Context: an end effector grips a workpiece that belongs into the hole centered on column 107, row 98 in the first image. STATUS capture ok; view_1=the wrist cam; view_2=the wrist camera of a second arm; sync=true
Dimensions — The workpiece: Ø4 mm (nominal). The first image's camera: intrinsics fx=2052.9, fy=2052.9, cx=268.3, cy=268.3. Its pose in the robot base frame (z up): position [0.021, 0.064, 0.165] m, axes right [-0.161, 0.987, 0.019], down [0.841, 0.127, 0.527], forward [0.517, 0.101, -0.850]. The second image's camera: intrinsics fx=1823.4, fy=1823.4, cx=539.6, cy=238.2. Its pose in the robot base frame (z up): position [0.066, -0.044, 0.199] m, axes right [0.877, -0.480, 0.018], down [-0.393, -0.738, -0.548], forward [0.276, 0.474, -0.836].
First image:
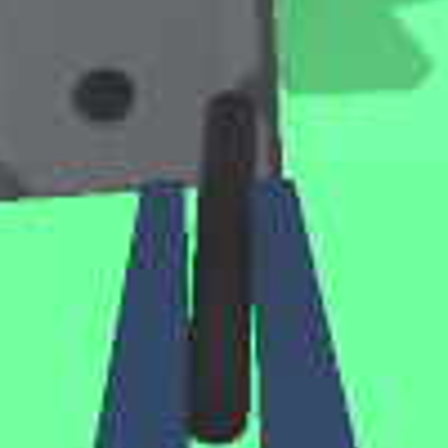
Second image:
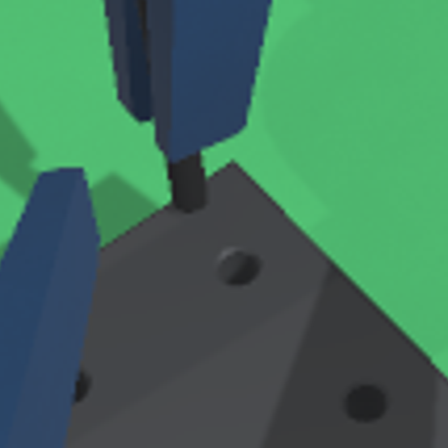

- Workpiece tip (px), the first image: (230, 114)
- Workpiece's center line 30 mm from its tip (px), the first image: (219, 355)
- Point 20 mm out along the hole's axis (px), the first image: (93, 235)
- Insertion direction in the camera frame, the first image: [-0.02, -0.53, 0.85]
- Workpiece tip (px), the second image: (190, 198)
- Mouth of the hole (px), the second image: (237, 266)
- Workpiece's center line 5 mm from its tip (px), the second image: (185, 172)
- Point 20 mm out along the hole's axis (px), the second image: (213, 161)
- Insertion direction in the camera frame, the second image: [-0.02, 0.55, 0.84]
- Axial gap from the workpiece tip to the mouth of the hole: 2.6 mm
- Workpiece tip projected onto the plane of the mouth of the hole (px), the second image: (193, 211)
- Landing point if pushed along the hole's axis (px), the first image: (230, 98)
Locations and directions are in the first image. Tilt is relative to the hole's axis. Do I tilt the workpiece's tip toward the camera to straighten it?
No.
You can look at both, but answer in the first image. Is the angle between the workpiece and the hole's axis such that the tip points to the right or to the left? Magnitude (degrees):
Right, 1°
